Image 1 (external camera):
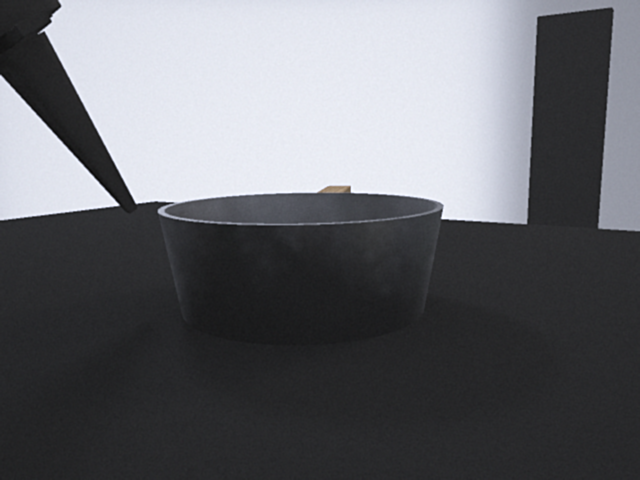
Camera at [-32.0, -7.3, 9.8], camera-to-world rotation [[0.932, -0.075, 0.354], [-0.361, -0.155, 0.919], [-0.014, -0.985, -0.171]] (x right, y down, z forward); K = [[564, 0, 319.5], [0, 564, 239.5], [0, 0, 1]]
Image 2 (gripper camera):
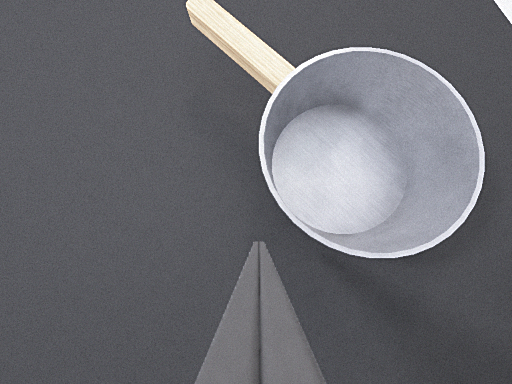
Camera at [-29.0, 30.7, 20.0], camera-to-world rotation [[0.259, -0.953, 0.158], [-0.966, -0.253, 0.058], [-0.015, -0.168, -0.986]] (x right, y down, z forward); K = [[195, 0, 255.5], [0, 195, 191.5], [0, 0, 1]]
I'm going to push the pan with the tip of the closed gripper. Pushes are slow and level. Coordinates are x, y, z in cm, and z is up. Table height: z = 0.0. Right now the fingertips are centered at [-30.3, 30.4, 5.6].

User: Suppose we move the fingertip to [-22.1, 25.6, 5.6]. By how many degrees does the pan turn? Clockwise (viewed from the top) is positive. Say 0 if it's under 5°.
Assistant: 0
